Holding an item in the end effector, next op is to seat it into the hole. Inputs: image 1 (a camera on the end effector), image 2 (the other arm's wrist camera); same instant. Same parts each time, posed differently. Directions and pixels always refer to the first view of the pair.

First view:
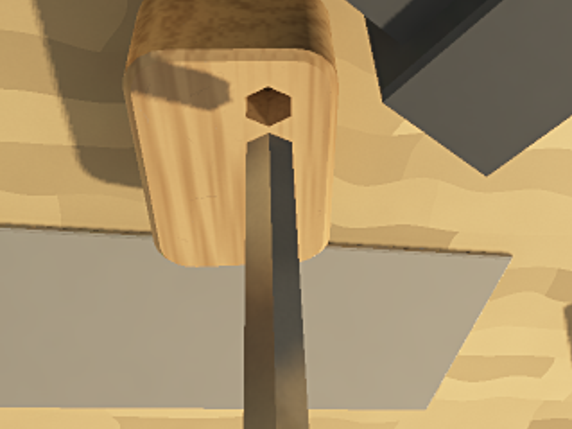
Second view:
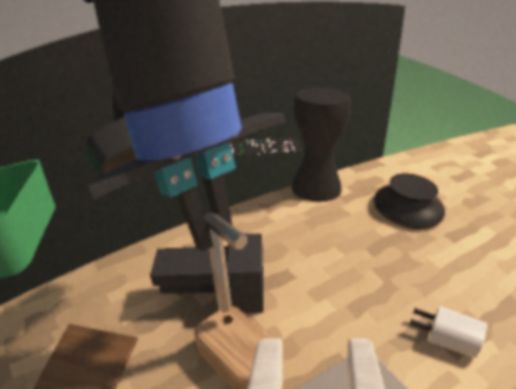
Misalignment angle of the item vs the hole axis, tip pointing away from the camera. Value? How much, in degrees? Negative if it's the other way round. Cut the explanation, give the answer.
0.0
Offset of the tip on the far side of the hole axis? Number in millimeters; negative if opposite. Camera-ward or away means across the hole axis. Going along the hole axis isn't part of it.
0
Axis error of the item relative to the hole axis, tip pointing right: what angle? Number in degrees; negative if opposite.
0.0
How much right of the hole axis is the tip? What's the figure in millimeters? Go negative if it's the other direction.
0
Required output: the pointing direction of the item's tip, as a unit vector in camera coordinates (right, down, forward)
[-0.10, -0.68, 0.73]

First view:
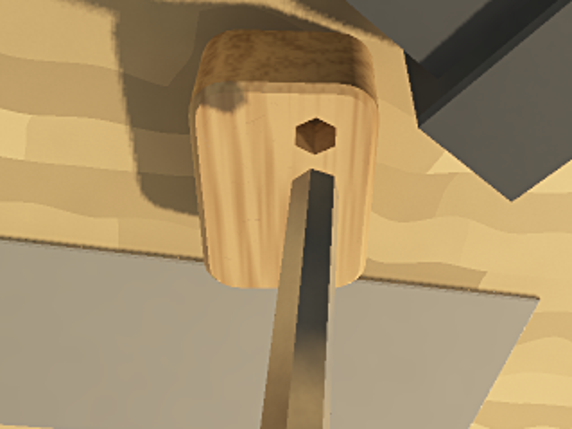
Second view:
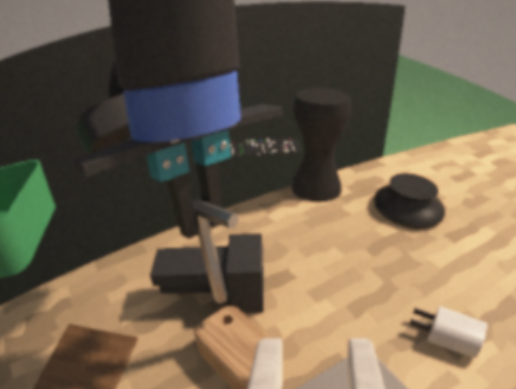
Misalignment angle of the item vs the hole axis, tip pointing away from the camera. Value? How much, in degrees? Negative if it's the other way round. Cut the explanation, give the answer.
+2.9
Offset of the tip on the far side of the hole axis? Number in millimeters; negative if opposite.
-3
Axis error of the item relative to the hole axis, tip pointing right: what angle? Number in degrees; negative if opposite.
+2.9
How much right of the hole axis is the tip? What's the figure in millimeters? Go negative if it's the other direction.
0
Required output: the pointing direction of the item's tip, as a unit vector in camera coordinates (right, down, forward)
[0.01, -0.57, 0.82]

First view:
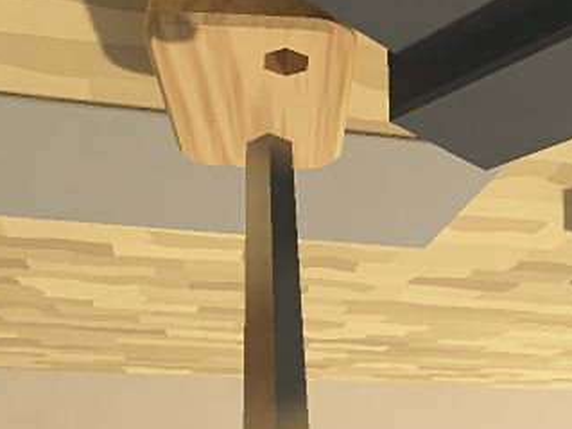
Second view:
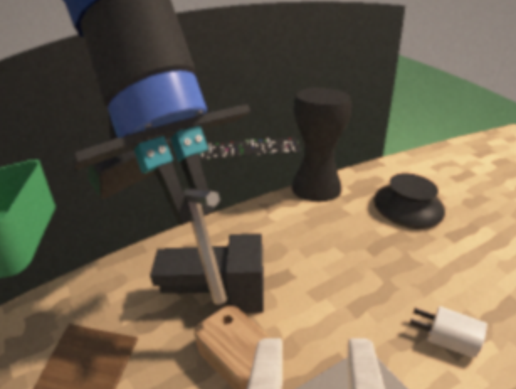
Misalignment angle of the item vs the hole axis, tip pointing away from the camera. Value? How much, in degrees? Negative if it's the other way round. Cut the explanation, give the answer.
+20.6
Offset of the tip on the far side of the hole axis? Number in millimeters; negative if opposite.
-2
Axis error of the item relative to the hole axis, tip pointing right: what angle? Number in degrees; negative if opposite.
-3.4
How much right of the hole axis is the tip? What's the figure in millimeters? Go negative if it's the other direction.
-2
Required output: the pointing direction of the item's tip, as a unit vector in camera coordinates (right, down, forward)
[-0.10, -0.68, 0.73]
